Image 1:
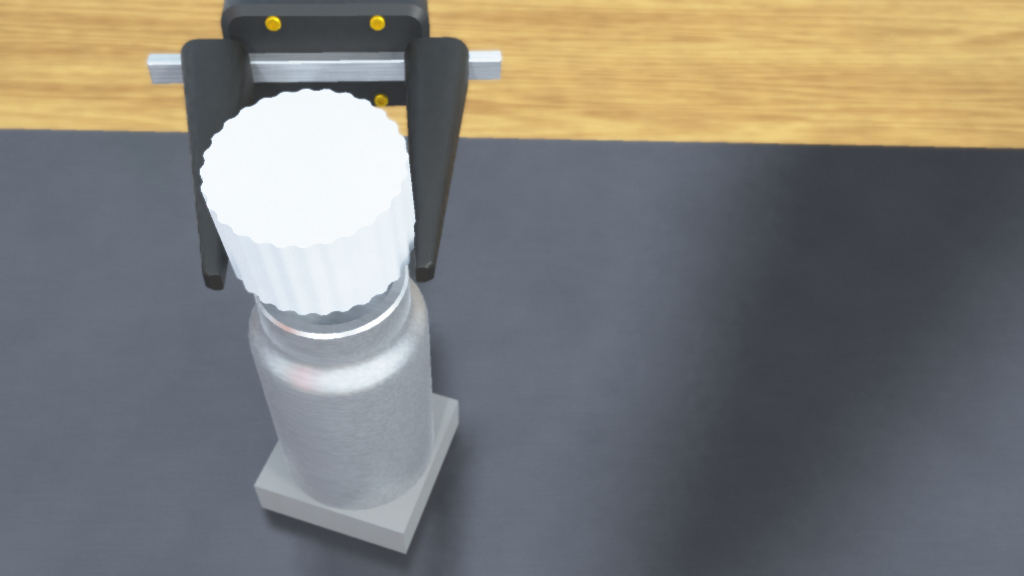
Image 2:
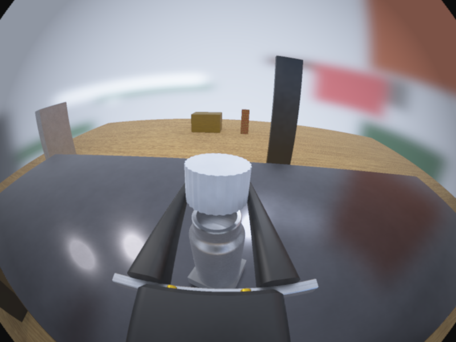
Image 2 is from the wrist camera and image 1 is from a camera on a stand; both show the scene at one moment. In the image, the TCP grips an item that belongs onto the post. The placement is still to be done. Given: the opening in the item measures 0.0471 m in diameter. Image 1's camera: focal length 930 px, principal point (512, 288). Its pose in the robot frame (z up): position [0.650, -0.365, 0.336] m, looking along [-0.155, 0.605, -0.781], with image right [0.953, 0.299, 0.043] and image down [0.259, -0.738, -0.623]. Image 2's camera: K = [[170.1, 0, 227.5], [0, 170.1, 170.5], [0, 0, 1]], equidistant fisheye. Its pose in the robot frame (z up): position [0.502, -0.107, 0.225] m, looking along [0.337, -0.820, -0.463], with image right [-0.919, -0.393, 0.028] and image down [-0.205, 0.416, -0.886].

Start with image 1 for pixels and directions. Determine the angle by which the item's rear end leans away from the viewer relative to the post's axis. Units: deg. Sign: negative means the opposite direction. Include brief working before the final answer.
If it were straight, the item would be seen about 42° from end-on
It's seen about 37° from end-on
Its rear end leans 42 - 37 = 5° toward the viewer, so its bottom points away from the viewer
Answer: -5

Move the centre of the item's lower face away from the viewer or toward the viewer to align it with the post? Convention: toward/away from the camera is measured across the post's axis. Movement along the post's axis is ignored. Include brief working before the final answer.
Image 1: bottom at (323, 235), post at (331, 274)
Image 2: bottom at (216, 197), post at (216, 214)
Let g be the gap along the axis, d the offset away from image 1's camera, and s the offset to the right in image 1
s ≈ -0.3 mm
In image 1 it looks 11.0 mm out along the axis: 0.64 g + 0.77 d = 11.0
In image 2 it looks 14.9 mm out along the axis: 0.74 g - 0.67 d - 0.06 s = 14.9
Solving: g = 18.9 mm, d = -1.4 mm
Answer: away

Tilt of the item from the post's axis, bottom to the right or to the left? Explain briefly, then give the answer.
Bottom at (323, 235)
30 mm back along its center line: (305, 166)
If it were straight, that would be at (309, 157)
The difference has a component of 5.4 px to the left
At about 3.98 px/mm, that's 5.4 / 3.98 = 1.4 mm
Its rear end leans asin(1.4 / 30) = 3° that way, so its bottom points to the right
Answer: right

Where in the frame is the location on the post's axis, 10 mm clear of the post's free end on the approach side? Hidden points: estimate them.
(327, 252)

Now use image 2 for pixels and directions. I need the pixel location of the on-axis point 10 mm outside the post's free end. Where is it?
(216, 206)

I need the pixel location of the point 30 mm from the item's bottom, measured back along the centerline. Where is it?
(218, 164)

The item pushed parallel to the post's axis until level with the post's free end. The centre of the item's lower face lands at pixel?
(216, 213)

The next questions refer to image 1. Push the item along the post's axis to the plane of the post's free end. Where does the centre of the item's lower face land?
(330, 277)
